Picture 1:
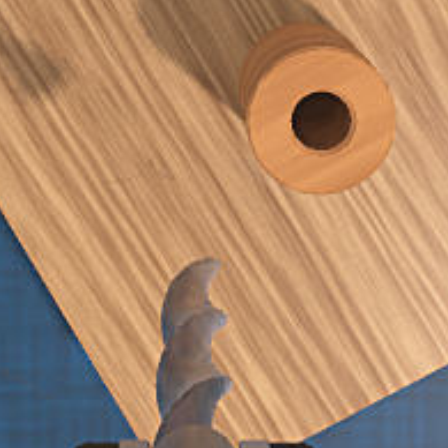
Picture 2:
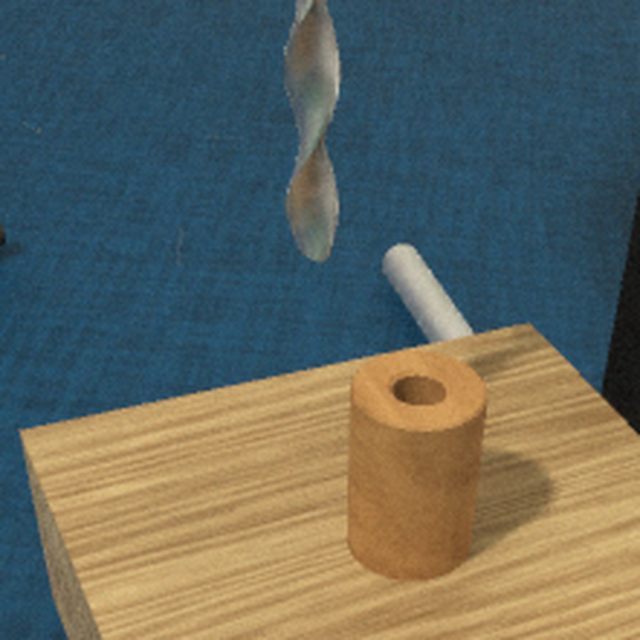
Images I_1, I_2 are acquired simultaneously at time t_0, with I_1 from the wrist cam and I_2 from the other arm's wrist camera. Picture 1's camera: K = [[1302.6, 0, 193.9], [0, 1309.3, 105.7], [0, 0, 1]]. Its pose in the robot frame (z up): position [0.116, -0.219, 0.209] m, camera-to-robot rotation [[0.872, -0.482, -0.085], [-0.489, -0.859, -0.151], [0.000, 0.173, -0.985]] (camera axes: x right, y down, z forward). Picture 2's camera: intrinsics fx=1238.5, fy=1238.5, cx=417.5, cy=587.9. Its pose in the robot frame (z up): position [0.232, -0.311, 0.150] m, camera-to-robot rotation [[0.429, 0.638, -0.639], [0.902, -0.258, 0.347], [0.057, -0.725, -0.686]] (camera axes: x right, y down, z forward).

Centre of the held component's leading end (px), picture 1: [194, 277]
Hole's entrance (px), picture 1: [321, 121]
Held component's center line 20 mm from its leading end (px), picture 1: [194, 341]
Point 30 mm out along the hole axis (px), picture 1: [352, 181]
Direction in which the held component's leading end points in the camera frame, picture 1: [0.00, -0.17, 0.98]
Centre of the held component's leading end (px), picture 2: [311, 250]
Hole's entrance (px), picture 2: [419, 387]
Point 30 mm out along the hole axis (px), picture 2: [435, 158]
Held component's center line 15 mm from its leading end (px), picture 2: [311, 137]
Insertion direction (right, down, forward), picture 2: [-0.06, 0.73, 0.69]
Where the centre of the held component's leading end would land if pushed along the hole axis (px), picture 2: [311, 315]
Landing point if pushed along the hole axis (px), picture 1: [194, 252]
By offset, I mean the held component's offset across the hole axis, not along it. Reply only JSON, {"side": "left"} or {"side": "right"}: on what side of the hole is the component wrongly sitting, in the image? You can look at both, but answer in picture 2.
{"side": "left"}
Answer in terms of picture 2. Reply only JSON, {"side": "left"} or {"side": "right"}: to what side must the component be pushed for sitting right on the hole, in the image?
{"side": "right"}
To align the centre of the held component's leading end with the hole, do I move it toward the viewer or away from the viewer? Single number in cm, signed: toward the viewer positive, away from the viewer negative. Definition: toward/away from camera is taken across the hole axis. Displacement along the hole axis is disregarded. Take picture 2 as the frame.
+1.60
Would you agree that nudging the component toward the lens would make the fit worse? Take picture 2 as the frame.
No
